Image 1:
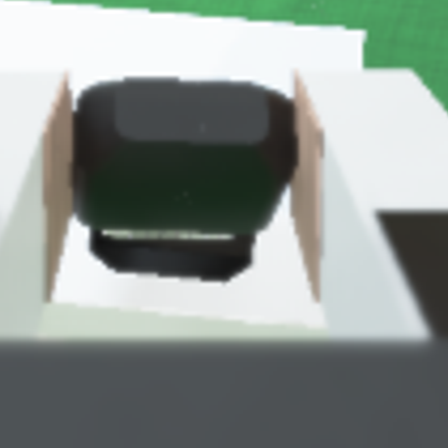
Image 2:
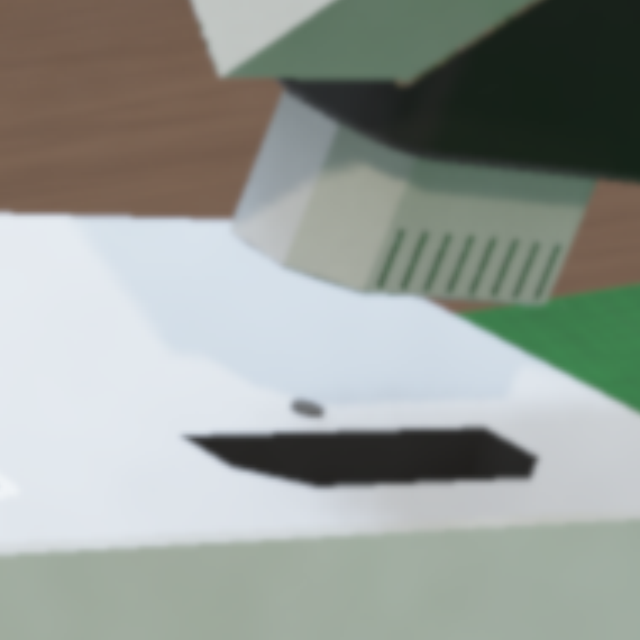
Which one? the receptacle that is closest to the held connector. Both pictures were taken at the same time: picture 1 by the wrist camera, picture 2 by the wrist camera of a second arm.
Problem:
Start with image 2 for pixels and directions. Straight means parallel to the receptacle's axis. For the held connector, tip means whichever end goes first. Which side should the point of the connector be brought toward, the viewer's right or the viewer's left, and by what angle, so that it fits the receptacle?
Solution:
The viewer's right, 7°

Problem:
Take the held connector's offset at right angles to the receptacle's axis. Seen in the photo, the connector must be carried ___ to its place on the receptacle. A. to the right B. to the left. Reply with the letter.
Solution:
A
